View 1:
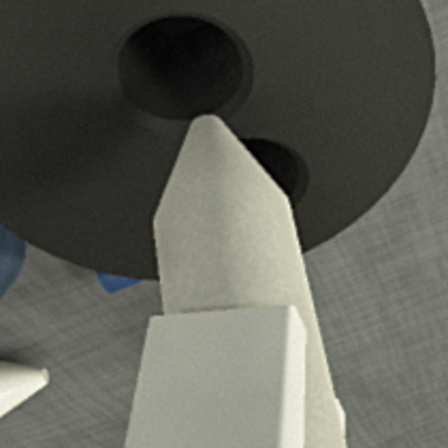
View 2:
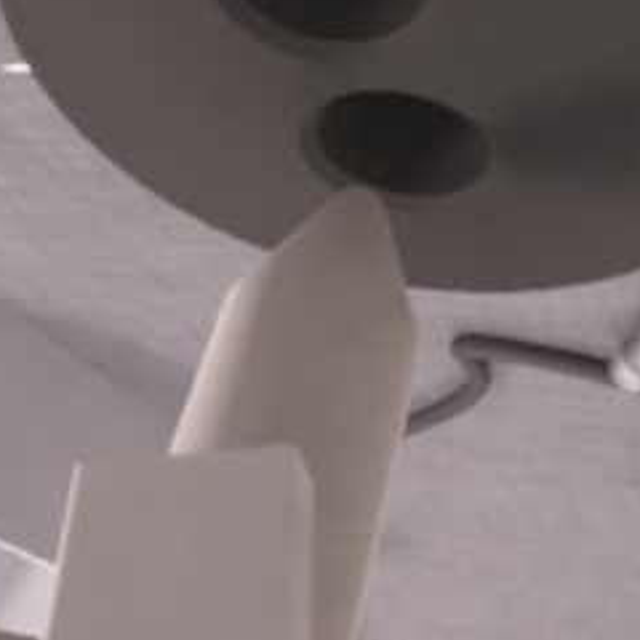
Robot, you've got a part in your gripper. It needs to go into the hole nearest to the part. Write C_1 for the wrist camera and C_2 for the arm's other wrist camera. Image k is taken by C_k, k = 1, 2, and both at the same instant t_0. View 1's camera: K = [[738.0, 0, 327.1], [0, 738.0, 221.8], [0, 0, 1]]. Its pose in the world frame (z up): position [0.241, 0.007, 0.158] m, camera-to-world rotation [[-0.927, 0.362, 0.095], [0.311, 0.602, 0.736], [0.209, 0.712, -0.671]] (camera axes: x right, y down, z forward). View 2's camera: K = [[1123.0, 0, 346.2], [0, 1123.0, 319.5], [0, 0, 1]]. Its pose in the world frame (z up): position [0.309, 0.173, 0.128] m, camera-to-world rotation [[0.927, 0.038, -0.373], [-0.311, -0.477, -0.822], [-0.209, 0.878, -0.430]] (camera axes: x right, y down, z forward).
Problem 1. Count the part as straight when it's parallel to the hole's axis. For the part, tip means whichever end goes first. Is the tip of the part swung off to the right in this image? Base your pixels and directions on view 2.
Yes.

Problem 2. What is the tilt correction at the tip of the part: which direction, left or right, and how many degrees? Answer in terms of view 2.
Left, 1.9°

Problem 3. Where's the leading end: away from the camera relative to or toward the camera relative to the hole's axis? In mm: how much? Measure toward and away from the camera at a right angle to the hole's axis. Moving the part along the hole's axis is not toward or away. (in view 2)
toward, 3.1 mm

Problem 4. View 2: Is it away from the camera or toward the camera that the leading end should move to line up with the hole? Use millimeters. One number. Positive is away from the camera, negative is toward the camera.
3.1

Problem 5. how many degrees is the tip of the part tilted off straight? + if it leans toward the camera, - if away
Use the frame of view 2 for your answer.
-10.9°

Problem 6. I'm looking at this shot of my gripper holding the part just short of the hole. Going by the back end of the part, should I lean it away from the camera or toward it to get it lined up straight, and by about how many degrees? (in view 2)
Away from the camera, 10.9°
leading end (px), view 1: (206, 125)
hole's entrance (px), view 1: (181, 76)
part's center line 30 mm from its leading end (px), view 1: (235, 290)
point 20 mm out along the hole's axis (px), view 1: (192, 156)
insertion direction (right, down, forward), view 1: [-0.21, -0.71, 0.67]
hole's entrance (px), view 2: (399, 157)
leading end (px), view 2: (360, 202)
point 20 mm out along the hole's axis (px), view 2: (363, 310)
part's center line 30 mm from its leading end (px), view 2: (291, 434)
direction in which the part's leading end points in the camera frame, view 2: [0.22, -0.77, 0.59]
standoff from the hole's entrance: 9.0 mm
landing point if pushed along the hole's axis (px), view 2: (376, 135)
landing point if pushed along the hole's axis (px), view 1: (201, 91)

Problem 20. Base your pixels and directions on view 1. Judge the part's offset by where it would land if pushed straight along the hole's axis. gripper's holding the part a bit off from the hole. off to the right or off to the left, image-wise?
to the right

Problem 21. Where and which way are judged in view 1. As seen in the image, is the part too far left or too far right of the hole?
Too far right
